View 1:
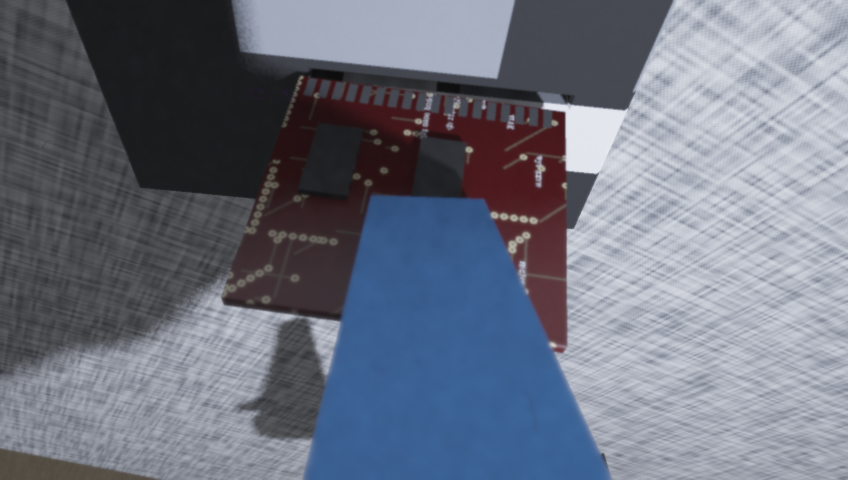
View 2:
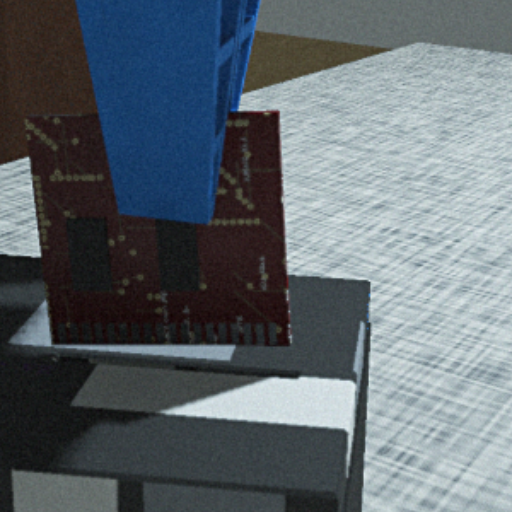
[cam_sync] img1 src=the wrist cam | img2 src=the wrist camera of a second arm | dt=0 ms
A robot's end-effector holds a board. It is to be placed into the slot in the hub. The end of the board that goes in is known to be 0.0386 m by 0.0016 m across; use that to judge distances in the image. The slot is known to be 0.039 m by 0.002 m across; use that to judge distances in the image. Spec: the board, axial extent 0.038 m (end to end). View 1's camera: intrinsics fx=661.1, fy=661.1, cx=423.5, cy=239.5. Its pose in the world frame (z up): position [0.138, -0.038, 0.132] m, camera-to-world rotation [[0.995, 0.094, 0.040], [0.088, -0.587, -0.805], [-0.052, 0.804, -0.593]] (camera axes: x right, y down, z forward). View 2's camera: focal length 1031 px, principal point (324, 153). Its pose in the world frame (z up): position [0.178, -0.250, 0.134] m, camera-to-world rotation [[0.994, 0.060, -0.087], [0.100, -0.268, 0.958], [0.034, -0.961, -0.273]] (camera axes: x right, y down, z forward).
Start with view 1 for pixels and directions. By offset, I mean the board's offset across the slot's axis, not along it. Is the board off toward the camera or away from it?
toward
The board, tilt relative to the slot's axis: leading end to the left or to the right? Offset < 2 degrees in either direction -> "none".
Right
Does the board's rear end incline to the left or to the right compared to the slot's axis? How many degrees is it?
4.1 degrees left
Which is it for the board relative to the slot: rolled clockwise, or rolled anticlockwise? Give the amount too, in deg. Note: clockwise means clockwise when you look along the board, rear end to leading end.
1.4 degrees anticlockwise
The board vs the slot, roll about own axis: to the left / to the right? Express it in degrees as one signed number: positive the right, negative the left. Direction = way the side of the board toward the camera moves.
-1.4
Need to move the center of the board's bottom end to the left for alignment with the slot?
No
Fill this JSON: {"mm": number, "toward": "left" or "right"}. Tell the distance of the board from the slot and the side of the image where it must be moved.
{"mm": 1.1, "toward": "right"}
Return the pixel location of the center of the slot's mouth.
(440, 89)
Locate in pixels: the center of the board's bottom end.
(432, 97)
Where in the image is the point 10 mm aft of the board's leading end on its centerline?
(423, 146)
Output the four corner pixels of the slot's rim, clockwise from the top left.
(308, 70), (570, 97), (567, 107), (309, 80)
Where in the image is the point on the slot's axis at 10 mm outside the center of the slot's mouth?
(437, 136)
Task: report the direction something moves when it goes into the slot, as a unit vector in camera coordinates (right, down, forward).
[0.05, -0.80, 0.59]
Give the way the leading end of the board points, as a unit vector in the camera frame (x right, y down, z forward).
[0.12, -0.80, 0.59]
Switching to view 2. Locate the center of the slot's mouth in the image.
(176, 365)
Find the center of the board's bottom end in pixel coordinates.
(170, 344)
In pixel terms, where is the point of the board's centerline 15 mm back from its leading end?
(163, 256)
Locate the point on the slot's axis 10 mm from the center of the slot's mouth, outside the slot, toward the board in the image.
(176, 308)
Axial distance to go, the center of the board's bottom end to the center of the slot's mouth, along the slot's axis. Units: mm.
3.1 mm
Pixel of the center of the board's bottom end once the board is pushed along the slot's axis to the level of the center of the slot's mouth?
(170, 361)
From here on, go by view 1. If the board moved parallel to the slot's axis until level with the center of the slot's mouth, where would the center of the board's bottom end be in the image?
(433, 82)
